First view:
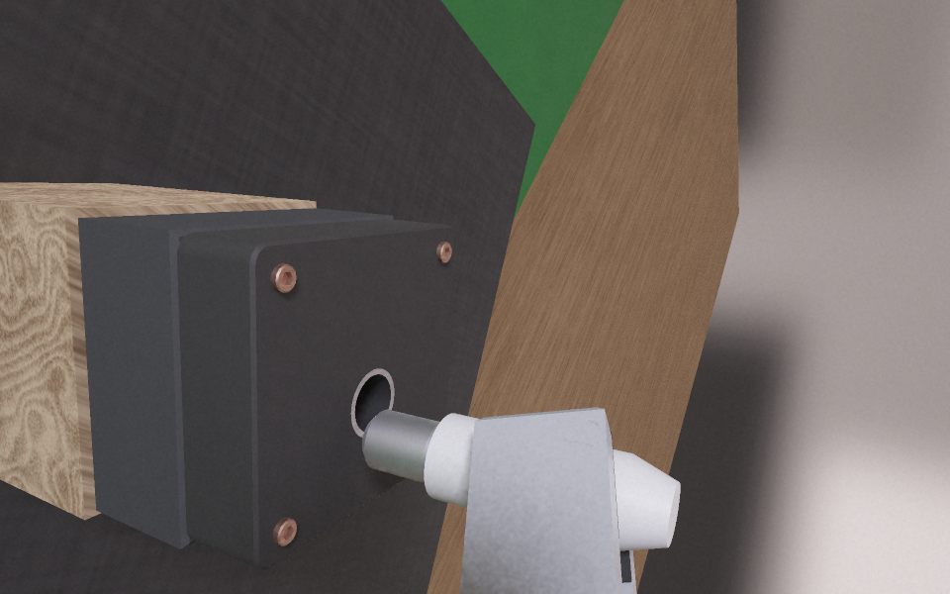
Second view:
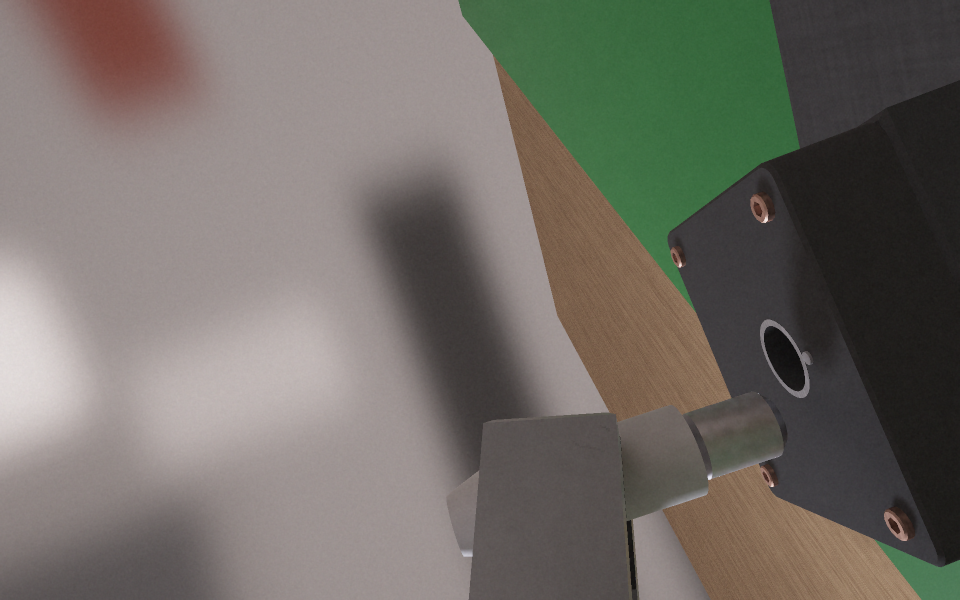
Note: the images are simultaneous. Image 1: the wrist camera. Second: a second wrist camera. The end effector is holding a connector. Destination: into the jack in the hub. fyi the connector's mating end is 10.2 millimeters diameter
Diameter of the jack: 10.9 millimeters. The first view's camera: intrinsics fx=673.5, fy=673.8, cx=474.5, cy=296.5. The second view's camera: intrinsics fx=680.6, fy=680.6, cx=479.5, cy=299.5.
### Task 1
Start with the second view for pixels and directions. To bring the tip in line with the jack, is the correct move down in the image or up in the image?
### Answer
up
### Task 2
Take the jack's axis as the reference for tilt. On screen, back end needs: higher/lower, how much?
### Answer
Lower, 3°
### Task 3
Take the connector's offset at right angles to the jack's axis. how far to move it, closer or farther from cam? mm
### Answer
farther, 1 mm
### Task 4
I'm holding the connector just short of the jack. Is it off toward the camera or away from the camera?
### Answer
It's off toward the camera.
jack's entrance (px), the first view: (373, 403)
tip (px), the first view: (374, 437)
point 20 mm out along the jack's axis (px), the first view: (466, 427)
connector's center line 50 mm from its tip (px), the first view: (670, 513)
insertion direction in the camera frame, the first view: [-0.87, -0.13, 0.47]
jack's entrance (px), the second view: (783, 358)
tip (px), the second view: (774, 420)
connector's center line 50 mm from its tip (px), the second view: (458, 524)
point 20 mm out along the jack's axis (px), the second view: (665, 404)
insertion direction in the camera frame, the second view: [0.93, -0.35, 0.03]
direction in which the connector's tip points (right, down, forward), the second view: [0.95, -0.30, 0.03]
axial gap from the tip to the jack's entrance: 6 mm
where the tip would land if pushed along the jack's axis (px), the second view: (811, 406)
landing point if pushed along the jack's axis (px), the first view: (346, 429)
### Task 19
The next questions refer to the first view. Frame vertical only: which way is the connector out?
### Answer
Toward the bottom
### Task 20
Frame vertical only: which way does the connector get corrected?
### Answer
Toward the top
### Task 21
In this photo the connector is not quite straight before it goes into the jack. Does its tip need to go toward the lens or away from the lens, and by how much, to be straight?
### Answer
Away from the lens, 3°
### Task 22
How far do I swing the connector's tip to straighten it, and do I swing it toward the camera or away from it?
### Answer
3°, away from the camera
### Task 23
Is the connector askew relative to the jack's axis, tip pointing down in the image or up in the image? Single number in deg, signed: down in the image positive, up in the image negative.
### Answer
1
